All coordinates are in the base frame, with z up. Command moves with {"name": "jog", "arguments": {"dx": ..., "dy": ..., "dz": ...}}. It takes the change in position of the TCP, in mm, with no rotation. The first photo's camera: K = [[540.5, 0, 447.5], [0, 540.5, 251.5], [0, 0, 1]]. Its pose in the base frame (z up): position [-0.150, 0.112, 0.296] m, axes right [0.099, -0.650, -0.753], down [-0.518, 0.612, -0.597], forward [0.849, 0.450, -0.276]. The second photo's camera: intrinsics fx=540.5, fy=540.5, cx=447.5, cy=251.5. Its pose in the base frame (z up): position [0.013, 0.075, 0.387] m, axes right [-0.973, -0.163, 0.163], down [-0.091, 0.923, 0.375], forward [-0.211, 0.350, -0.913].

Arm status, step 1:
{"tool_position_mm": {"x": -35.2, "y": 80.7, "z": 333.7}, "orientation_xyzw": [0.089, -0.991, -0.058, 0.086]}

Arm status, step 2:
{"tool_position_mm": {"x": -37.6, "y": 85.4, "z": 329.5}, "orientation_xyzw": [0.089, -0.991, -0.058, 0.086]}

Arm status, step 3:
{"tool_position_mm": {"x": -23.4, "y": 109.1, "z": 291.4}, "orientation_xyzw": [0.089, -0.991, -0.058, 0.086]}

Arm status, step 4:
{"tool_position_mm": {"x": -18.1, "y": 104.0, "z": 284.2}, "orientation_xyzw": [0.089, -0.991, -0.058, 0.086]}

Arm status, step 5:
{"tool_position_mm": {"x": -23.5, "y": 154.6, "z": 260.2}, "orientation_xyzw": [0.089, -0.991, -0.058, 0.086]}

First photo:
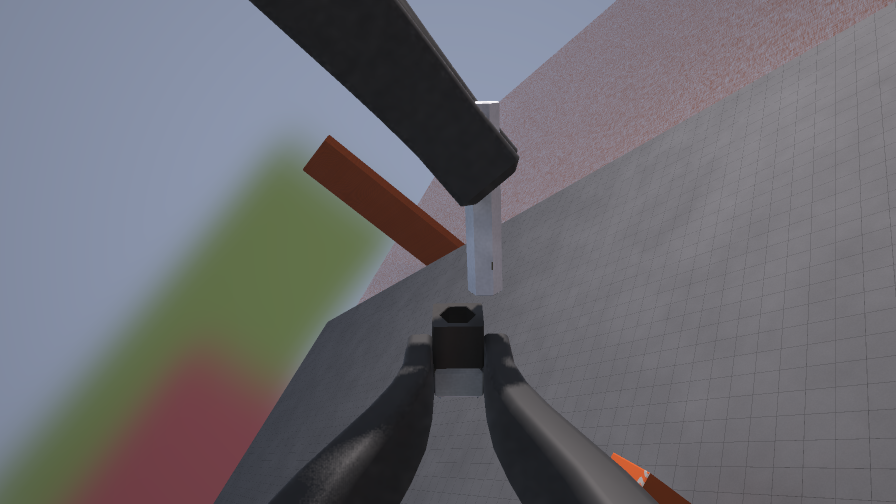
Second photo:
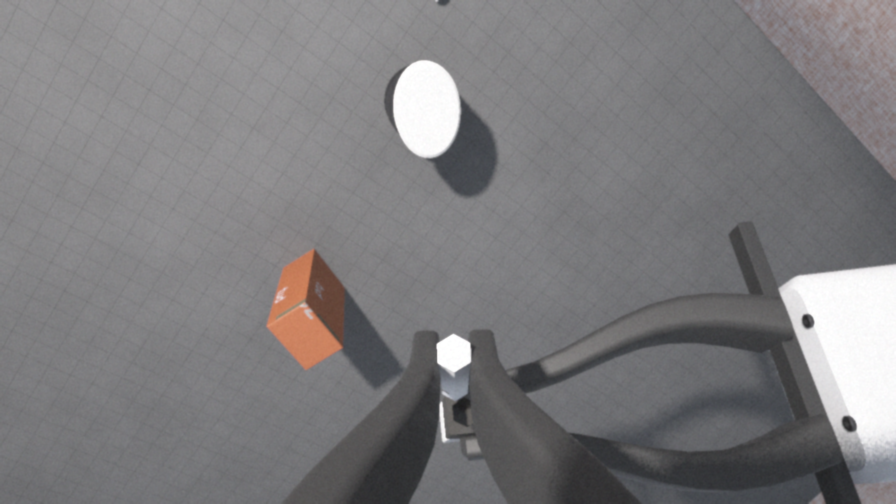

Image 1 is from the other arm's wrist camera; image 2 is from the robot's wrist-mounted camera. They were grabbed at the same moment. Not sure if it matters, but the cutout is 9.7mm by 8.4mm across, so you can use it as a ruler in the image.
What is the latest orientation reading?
[0.089, -0.991, -0.058, 0.086]
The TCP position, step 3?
{"x": -23.4, "y": 109.1, "z": 291.4}
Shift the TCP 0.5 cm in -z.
{"name": "jog", "arguments": {"dx": 0.0, "dy": 0.0, "dz": -5.0}}
